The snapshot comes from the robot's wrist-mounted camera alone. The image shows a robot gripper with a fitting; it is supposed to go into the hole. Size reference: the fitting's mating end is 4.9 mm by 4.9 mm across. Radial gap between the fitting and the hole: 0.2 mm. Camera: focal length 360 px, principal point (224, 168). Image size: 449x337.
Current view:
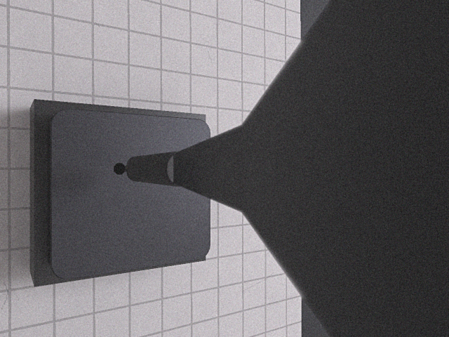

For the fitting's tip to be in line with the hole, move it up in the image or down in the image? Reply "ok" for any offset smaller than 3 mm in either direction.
ok

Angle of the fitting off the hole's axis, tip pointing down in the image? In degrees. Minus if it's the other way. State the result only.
0.0
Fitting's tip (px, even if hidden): (129, 168)
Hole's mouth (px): (119, 168)
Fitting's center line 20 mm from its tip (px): (145, 168)
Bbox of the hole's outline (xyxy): [113, 163, 125, 174]
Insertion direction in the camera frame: [-0.53, 0.00, 0.85]
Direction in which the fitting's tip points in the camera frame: [-0.53, 0.00, 0.85]
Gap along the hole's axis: 15.6 mm
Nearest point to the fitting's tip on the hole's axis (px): (129, 168)
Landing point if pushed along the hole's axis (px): (119, 168)
